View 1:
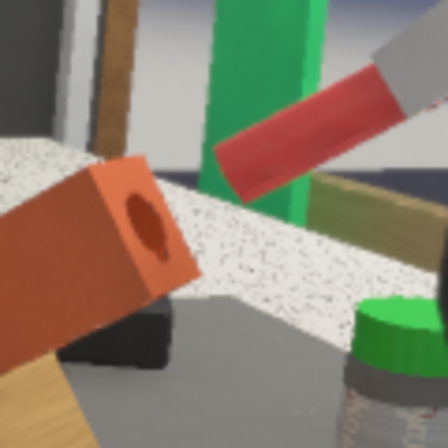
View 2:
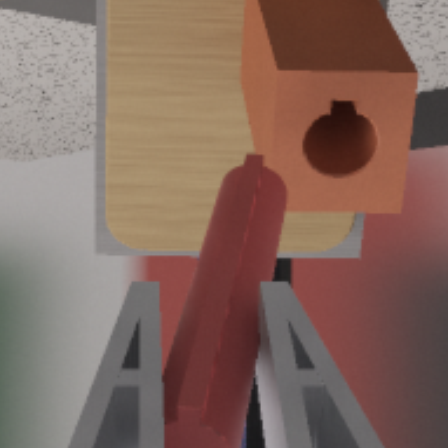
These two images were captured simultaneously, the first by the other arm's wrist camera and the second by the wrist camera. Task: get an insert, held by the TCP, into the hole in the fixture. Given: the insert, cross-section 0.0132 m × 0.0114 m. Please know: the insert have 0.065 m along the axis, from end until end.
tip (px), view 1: [227, 171]
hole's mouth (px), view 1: [147, 222]
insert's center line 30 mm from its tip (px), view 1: [359, 102]
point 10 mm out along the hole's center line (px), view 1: [189, 200]
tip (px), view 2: [253, 193]
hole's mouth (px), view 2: [341, 143]
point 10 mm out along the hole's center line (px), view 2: [350, 171]
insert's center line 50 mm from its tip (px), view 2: [207, 379]
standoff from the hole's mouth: 13 mm
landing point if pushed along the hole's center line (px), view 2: [246, 156]
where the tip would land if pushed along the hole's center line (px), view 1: [175, 200]
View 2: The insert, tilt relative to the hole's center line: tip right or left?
right
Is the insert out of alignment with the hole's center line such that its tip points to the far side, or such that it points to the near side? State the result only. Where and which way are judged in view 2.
far side
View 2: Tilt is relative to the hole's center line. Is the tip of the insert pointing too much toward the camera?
No
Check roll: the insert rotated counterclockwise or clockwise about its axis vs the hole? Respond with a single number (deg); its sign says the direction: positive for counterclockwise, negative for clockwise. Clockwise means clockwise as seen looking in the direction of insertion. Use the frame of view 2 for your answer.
1
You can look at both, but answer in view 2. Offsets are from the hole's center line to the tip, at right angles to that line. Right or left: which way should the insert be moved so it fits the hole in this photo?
right
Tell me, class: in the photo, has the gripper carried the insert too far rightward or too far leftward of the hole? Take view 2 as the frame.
It has carried it too far leftward.
